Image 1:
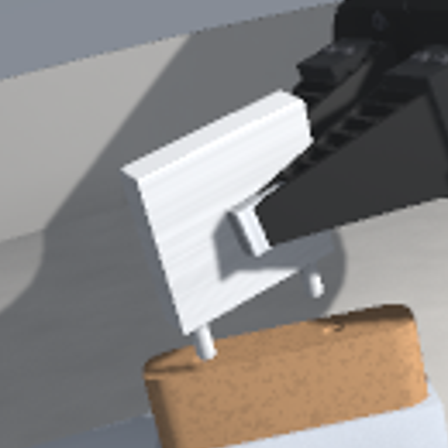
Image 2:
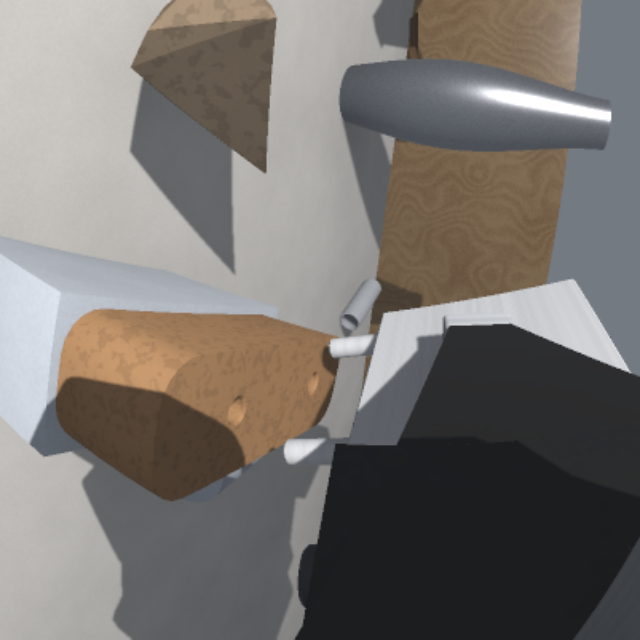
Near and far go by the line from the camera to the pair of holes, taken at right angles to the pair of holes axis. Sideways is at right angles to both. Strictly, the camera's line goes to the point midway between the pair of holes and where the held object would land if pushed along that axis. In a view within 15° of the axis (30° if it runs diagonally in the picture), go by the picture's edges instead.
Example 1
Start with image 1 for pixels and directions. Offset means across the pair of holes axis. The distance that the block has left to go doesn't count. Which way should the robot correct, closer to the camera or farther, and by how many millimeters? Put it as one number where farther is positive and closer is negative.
+2.3 mm
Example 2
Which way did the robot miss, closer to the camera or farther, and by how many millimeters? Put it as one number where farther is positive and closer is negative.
-2.3 mm
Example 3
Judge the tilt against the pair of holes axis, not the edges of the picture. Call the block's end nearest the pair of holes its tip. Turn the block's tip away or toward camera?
toward
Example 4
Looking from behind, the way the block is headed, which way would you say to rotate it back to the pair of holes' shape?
Clockwise.
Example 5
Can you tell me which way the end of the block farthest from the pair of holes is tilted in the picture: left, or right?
Left
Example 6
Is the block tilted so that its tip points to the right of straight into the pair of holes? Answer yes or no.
yes
